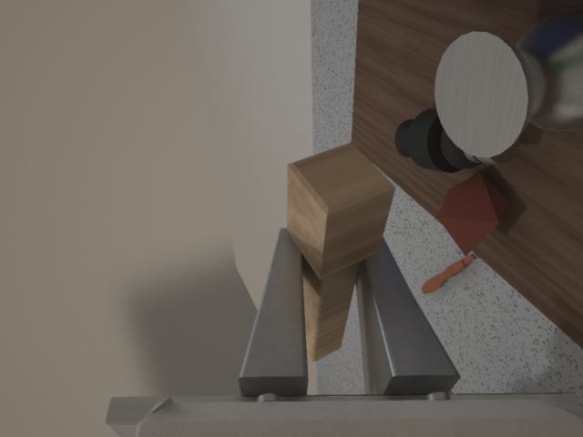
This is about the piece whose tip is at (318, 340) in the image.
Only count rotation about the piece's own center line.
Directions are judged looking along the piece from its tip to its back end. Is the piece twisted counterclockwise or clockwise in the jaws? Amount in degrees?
27° clockwise
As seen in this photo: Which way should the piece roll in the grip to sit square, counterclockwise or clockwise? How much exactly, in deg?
27° clockwise
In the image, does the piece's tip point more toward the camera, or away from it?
away
